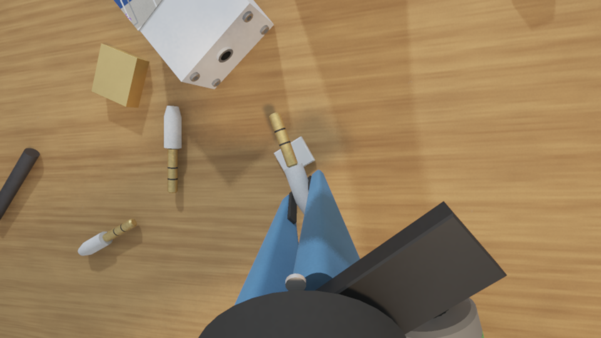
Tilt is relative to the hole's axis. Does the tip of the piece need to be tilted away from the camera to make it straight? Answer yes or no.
yes

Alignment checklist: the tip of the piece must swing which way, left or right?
left

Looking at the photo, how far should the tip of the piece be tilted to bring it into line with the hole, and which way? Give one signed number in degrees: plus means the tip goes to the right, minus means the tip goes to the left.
-20°
